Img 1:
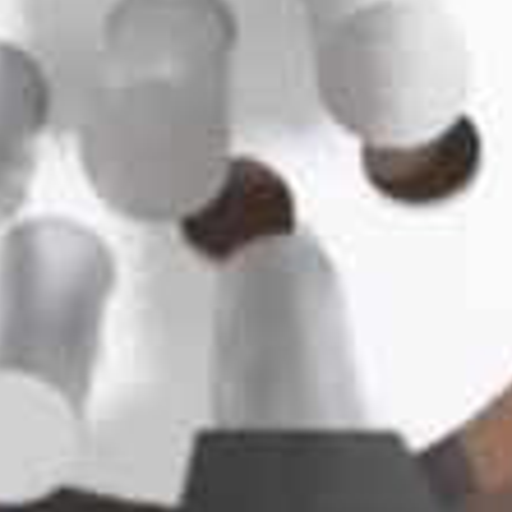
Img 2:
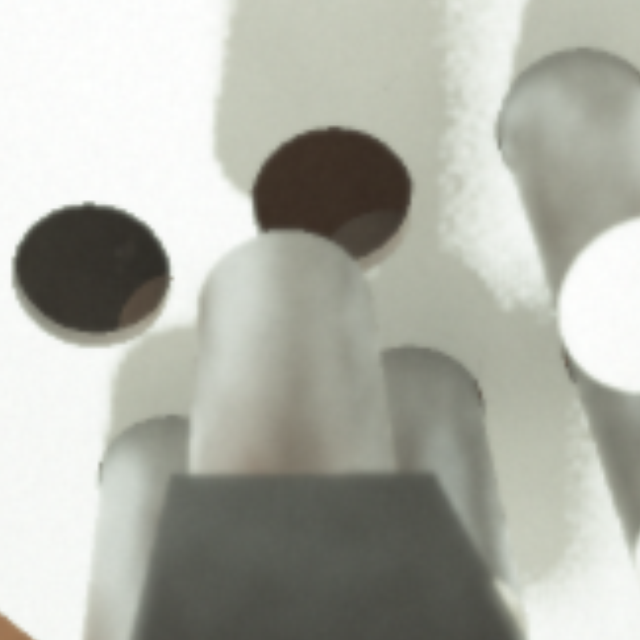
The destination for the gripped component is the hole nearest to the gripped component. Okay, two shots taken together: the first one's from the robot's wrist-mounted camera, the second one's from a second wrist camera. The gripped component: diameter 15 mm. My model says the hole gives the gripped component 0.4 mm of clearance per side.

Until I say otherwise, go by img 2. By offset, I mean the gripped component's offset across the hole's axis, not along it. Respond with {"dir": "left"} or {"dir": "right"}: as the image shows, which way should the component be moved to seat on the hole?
{"dir": "right"}

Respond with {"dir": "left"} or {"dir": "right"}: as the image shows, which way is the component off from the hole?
{"dir": "left"}

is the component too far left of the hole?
yes
